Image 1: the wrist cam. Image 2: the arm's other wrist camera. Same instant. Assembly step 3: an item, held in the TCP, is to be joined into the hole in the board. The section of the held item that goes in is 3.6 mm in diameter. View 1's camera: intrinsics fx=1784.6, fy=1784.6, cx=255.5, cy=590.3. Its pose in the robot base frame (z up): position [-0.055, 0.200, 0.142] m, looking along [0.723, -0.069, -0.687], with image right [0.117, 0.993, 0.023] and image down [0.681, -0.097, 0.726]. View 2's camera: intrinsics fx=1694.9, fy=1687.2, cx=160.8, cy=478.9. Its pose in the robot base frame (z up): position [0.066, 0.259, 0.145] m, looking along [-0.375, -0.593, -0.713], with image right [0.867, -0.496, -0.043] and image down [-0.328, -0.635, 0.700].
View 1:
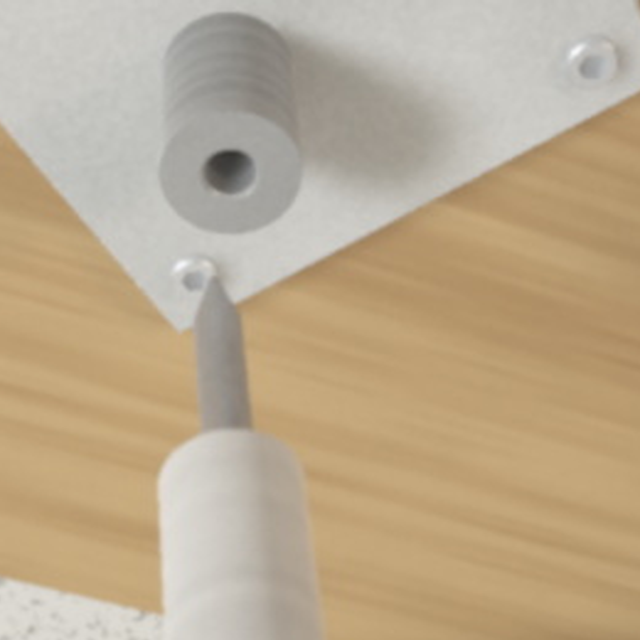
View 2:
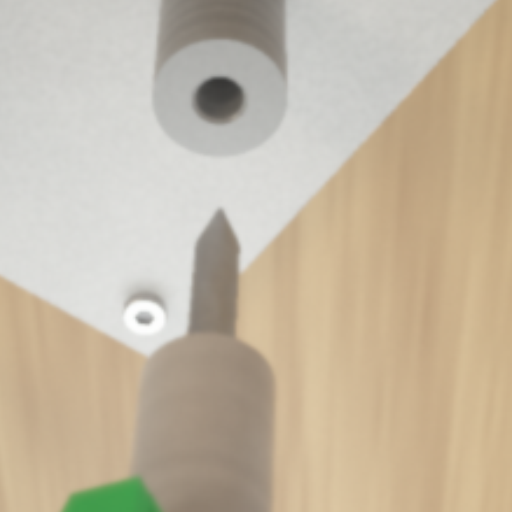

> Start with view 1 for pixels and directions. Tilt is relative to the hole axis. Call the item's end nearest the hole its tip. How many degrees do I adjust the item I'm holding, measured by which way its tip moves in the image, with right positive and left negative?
3°
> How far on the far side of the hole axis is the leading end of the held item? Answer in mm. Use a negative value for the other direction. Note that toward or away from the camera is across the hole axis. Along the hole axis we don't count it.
0
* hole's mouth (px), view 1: (230, 174)
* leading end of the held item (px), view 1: (213, 278)
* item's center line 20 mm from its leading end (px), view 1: (229, 456)
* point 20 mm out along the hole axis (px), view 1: (234, 329)
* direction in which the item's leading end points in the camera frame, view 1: [-0.07, -0.72, 0.69]
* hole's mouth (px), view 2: (219, 99)
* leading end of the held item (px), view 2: (220, 210)
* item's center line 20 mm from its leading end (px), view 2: (209, 364)
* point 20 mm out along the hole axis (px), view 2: (214, 239)
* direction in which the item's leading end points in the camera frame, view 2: [0.06, -0.67, 0.74]
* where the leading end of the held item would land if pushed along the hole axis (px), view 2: (223, 114)
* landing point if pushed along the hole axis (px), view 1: (212, 172)
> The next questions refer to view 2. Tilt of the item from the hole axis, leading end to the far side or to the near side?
far side
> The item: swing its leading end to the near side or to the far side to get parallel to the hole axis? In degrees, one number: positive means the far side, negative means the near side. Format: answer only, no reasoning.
-2
